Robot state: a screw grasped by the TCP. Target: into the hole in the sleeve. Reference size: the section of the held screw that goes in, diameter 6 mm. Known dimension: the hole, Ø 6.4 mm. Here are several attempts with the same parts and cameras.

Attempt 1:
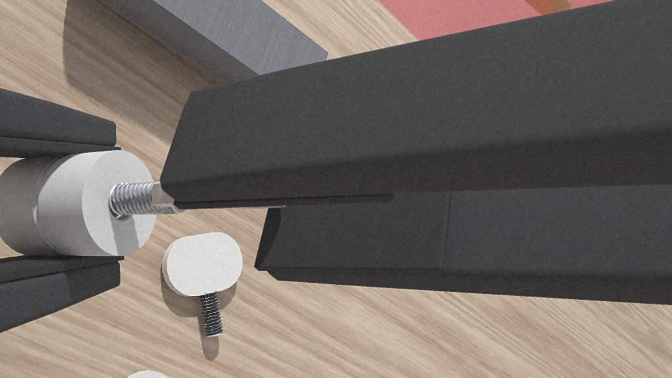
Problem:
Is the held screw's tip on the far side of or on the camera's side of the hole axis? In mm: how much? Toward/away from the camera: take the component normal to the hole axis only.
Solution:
1.1 mm to the camera's side
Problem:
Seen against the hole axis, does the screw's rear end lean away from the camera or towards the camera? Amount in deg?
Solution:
2.3° away

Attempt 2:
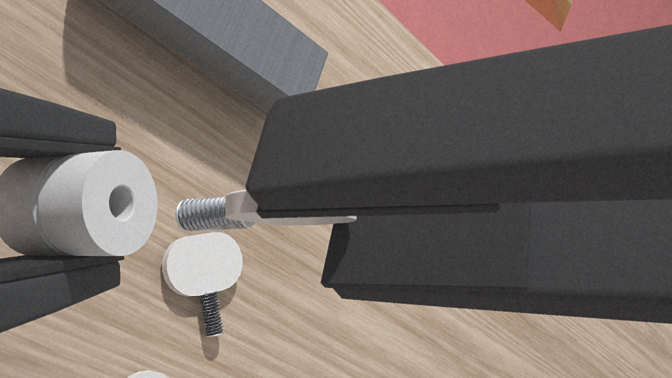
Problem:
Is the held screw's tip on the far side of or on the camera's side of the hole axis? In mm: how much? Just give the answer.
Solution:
2.0 mm to the far side
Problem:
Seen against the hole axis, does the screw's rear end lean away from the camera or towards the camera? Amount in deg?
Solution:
1.1° away

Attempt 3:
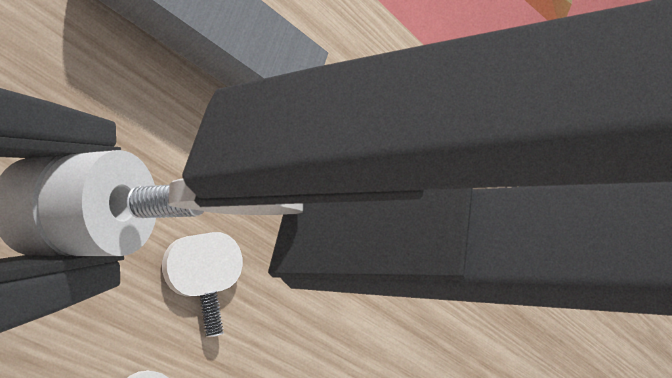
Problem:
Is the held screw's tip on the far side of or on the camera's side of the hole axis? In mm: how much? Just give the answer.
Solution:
0.0 mm
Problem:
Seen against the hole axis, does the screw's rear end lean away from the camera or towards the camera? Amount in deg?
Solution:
0.0°

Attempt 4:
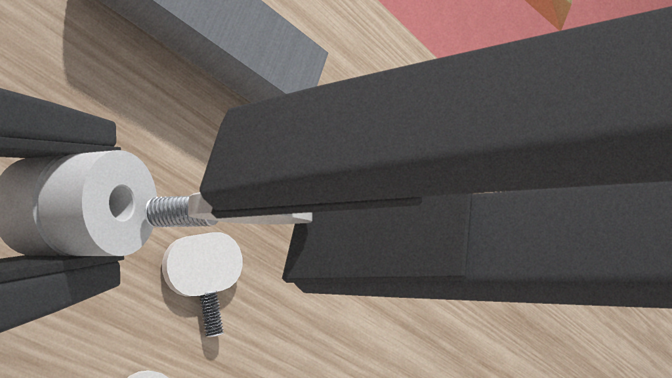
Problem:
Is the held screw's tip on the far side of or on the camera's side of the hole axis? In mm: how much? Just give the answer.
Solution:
6.5 mm to the far side
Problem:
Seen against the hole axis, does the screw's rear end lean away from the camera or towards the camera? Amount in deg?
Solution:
1.8° away
